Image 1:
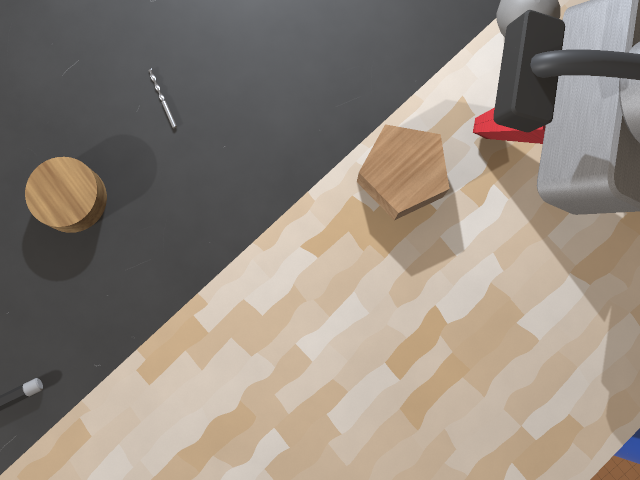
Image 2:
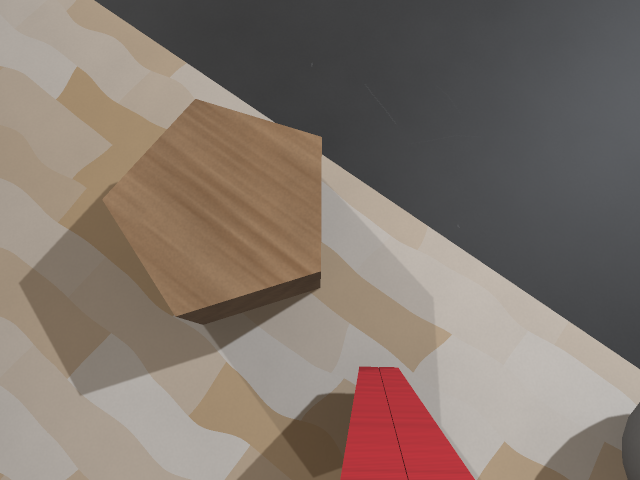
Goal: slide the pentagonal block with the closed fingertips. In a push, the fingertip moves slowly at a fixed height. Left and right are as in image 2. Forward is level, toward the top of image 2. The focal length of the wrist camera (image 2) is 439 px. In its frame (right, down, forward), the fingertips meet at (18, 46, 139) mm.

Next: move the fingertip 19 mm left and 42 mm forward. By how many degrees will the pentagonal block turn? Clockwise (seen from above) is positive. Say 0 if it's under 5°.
-14
